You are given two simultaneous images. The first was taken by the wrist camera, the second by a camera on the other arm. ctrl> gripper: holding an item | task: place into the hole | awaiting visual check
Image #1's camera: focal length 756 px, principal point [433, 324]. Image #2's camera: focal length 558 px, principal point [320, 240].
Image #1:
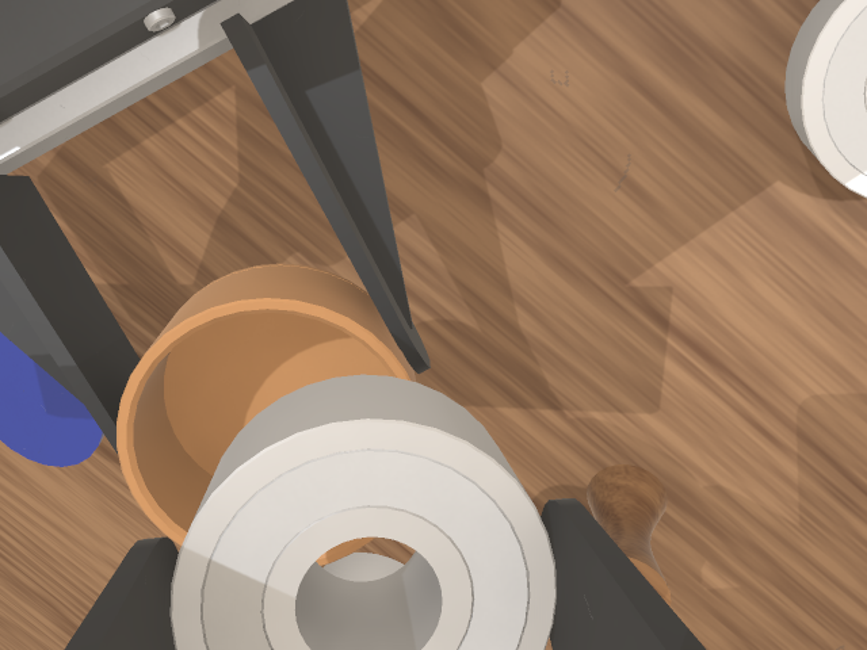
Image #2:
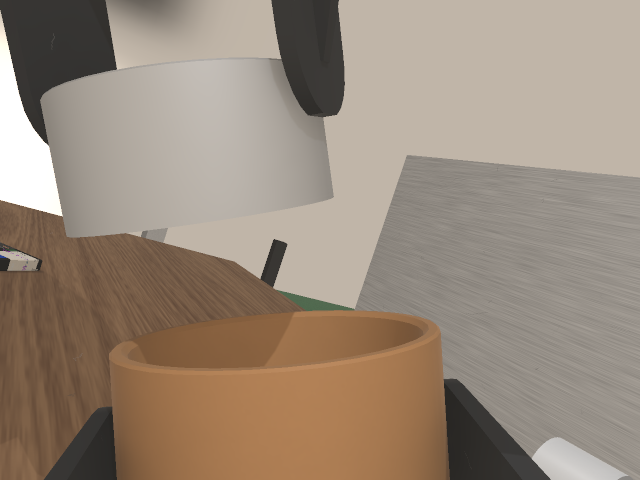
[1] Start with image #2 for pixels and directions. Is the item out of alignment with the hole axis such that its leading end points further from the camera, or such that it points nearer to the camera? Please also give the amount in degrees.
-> further, 6 deg
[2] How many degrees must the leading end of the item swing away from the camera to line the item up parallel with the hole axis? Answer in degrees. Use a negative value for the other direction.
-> -6
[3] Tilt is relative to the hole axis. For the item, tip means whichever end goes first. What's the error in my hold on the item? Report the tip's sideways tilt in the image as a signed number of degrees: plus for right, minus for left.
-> 5°
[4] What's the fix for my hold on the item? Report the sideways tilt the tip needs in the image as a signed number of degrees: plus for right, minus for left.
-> -5°
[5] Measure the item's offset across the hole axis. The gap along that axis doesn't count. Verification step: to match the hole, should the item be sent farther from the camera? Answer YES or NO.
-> NO
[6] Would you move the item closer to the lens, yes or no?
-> Yes
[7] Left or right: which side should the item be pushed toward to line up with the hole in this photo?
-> right
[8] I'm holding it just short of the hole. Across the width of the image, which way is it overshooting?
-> To the left.
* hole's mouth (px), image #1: [273, 445]
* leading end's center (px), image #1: [364, 526]
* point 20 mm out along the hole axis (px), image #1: [259, 508]
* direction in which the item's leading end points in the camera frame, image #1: [-0.12, -0.17, 0.98]
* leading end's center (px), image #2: [206, 214]
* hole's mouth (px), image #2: [278, 332]
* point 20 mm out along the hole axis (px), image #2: [270, 208]
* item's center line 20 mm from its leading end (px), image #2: [187, 99]
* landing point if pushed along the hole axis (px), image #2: [213, 328]
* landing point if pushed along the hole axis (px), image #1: [362, 461]
